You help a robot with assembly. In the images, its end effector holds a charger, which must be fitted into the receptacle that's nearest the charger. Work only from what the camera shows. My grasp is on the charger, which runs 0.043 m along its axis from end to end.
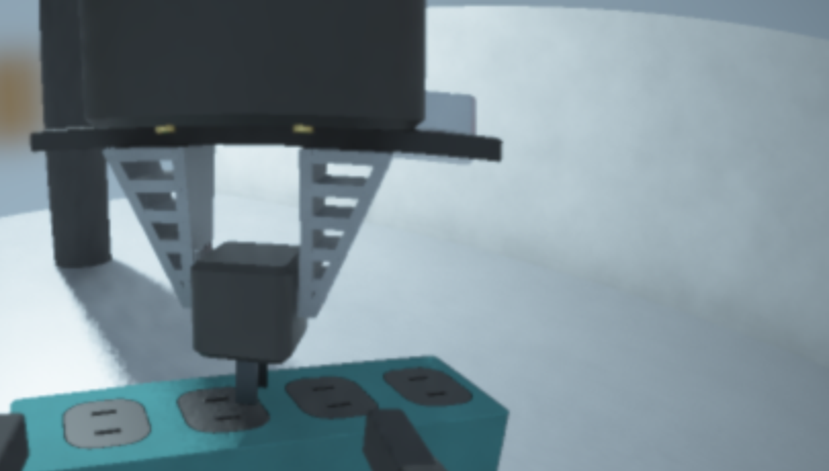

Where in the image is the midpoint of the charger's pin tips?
[252, 395]

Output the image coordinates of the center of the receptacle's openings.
[222, 408]

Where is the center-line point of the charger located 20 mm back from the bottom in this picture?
[252, 331]

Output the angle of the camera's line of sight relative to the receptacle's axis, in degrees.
64.5

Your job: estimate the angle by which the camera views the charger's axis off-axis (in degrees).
65.6

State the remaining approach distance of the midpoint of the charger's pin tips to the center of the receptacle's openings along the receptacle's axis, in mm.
3.1 mm

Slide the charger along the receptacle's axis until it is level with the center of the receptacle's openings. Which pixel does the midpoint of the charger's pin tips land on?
[251, 405]

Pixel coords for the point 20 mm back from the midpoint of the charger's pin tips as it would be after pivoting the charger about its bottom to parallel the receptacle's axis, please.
[252, 331]

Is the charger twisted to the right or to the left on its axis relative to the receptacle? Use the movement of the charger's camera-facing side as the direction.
Left

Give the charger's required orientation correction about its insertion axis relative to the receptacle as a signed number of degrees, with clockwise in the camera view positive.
-30.9°

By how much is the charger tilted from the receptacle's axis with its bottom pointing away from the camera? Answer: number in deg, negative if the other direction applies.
0.0

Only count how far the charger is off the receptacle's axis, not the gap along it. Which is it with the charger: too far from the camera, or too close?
Too far from the camera, 2.3 mm.

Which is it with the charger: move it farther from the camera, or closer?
Move it closer to the camera, 2.3 mm.
